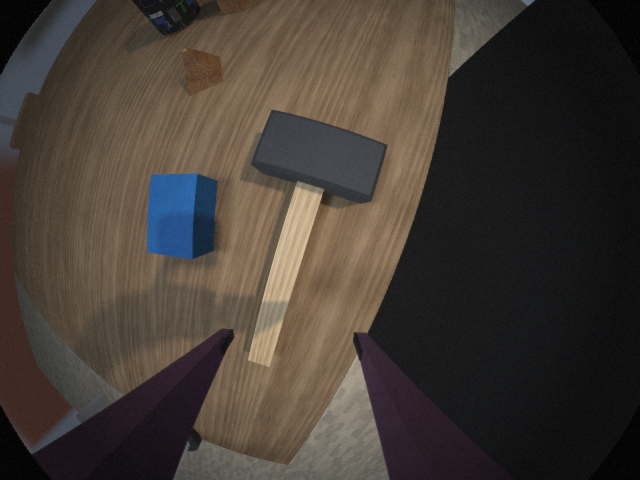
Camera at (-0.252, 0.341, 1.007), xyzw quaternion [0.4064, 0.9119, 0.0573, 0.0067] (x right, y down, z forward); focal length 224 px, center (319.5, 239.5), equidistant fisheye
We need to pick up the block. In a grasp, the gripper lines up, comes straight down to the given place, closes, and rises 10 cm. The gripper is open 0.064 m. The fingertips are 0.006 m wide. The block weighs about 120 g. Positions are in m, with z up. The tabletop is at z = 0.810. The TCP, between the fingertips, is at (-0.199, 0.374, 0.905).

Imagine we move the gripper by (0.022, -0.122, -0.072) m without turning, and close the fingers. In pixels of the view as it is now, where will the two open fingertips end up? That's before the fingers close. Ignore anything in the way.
(154, 215) and (211, 213)

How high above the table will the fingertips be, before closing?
0.023 m

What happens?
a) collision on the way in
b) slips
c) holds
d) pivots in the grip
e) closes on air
c
